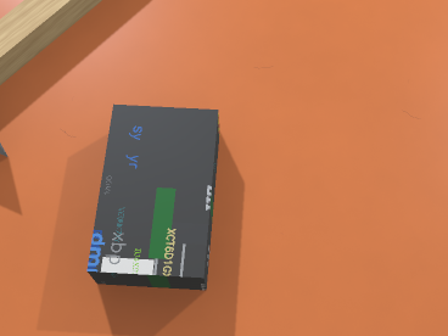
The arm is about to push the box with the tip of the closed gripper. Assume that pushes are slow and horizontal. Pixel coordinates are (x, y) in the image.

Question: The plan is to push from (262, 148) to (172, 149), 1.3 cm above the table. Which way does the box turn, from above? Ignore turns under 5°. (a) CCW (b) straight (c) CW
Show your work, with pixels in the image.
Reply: In the image, it goes mostly left.
The center of mass is at (158, 195).
The push's line passes above the center of mass.
Pushing left, above the center of mass, turns it counterclockwise.
Answer: a
